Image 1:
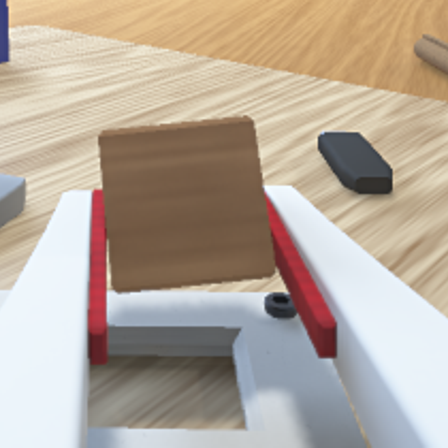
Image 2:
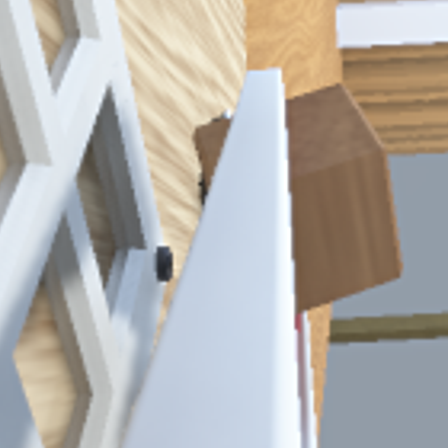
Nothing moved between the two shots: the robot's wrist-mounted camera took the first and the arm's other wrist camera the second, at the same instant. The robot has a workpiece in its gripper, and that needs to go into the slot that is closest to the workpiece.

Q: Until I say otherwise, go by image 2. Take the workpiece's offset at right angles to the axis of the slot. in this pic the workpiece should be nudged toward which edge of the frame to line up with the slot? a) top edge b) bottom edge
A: a

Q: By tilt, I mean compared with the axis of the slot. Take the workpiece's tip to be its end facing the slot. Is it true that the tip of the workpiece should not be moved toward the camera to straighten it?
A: Yes

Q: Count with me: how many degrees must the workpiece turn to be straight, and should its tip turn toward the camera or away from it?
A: 11 degrees, away from the camera.

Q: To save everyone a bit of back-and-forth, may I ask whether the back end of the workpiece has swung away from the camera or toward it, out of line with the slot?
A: Away

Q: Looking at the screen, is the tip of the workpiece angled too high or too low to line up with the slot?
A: Too low

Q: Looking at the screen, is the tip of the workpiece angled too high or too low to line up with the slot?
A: Too low

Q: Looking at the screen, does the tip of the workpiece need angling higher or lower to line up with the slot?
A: Higher

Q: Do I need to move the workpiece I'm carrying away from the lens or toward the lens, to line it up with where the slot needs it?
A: I need to move it toward the lens.

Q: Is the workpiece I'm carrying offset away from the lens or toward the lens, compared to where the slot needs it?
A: It's offset away from the lens.

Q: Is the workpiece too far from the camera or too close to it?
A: Too far from the camera, by 7 mm.
